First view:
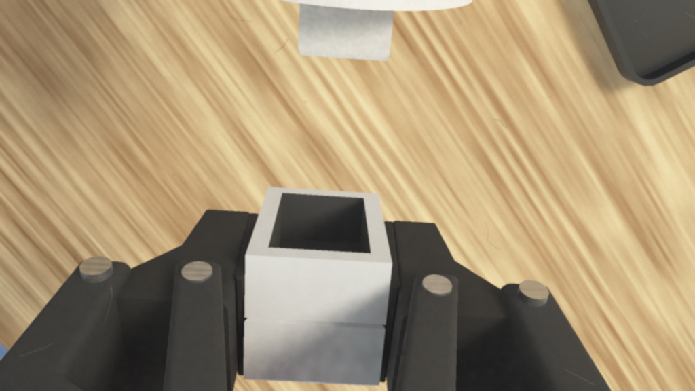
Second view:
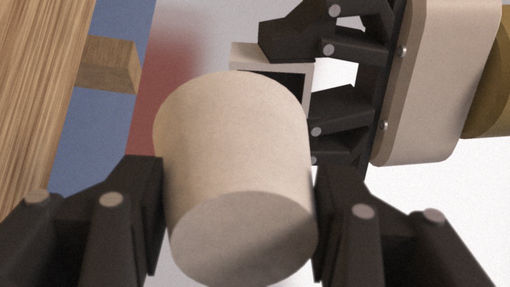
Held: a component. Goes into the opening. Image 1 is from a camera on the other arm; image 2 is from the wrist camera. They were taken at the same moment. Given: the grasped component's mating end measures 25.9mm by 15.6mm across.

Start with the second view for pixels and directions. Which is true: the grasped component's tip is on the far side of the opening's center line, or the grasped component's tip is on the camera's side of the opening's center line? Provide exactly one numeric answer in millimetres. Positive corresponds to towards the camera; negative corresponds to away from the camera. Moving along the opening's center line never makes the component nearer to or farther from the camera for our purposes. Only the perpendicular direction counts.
2.6
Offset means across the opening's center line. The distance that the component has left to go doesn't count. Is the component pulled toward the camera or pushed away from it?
pulled
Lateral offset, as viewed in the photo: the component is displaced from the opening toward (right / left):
Left
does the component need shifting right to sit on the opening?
yes
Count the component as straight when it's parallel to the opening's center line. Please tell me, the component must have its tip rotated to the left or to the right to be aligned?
To the right.
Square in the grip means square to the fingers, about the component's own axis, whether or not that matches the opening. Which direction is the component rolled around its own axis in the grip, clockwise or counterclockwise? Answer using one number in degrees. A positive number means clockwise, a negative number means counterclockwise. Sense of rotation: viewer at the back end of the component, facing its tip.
0.0
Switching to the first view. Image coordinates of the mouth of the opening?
(321, 219)
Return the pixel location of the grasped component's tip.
(343, 43)
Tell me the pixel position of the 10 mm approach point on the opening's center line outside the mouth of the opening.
(324, 167)
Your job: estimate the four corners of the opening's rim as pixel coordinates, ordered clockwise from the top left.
(282, 192), (363, 197), (370, 253), (268, 247)
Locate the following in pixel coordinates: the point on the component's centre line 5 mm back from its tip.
(345, 16)
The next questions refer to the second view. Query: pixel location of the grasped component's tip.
(229, 121)
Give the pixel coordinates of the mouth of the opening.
(269, 91)
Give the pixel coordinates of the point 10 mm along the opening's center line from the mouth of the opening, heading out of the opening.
(270, 102)
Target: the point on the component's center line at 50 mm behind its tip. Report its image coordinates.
(242, 219)
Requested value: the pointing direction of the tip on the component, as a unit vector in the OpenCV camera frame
[-0.11, -0.53, 0.84]
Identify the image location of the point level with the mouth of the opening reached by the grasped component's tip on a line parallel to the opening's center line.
(233, 84)
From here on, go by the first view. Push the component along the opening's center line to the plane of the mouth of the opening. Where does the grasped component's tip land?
(333, 193)
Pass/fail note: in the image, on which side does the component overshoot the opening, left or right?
Right
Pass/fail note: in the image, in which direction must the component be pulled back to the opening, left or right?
Left
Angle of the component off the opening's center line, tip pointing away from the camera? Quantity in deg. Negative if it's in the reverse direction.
6.5
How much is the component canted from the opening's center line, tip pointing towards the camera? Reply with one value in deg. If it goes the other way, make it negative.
-6.5
